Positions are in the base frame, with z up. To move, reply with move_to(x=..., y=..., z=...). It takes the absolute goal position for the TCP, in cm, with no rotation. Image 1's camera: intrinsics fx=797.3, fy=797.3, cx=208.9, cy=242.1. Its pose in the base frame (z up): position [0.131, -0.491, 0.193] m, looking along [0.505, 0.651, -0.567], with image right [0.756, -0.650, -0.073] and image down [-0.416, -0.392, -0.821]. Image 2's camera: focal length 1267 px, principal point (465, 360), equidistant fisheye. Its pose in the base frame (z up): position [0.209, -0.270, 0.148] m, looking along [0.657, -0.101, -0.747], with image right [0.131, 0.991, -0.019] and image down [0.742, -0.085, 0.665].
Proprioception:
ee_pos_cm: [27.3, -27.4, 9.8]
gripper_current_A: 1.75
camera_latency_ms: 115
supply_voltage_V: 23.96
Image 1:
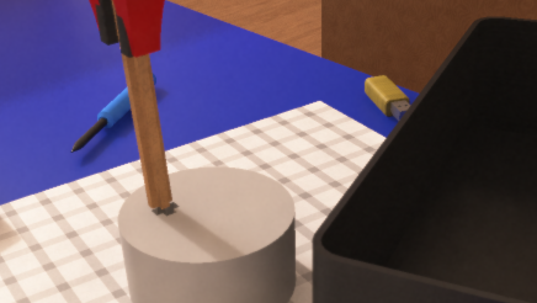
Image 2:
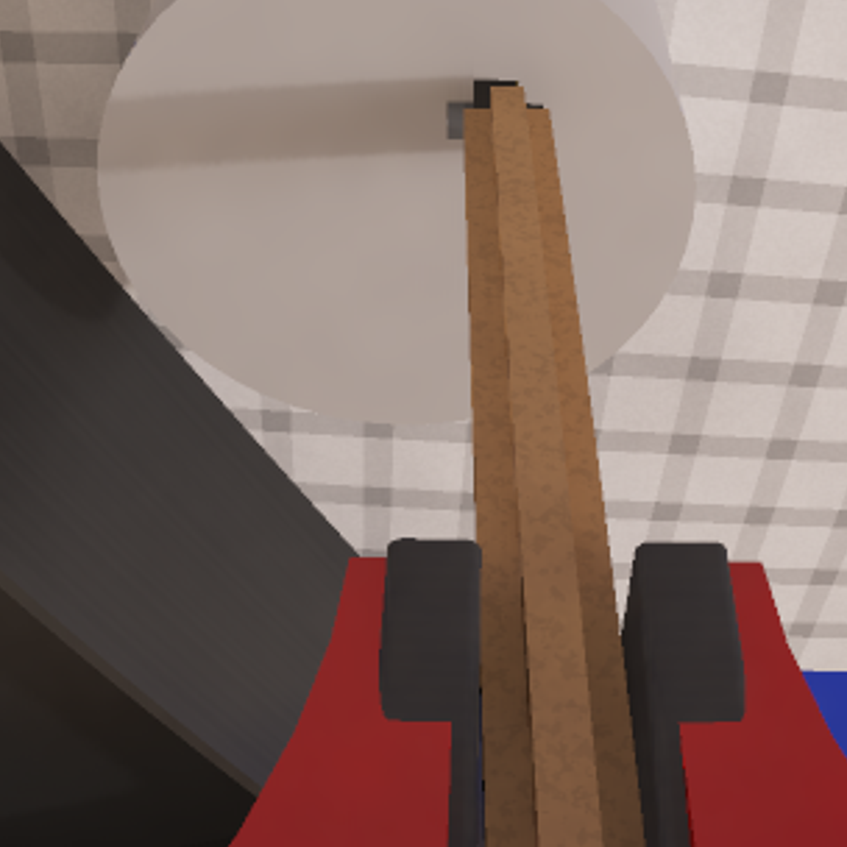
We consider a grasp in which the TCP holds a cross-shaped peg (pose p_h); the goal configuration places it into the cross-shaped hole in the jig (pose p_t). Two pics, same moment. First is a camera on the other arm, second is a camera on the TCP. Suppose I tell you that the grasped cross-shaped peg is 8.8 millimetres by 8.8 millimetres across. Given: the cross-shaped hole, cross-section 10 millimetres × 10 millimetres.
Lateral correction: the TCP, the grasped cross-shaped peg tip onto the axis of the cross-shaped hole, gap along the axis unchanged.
move_to(x=27.4, y=-27.5, z=9.8)
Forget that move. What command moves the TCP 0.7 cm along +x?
move_to(x=28.0, y=-27.4, z=9.8)
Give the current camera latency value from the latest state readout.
115 ms
